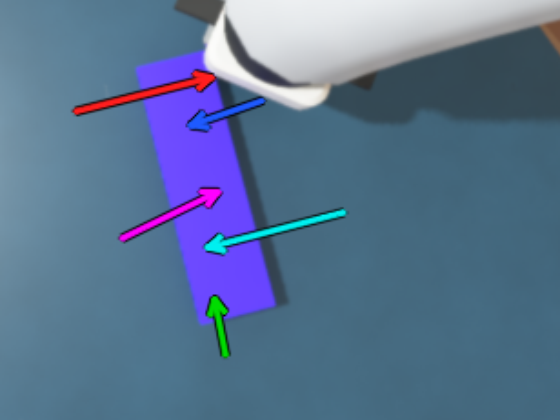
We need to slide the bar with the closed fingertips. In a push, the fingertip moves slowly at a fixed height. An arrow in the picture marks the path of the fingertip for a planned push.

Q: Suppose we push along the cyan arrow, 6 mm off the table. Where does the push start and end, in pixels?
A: From (343, 212) to (208, 247)

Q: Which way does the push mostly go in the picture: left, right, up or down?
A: left

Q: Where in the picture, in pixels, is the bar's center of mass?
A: (203, 183)

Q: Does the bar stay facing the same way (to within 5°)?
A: No
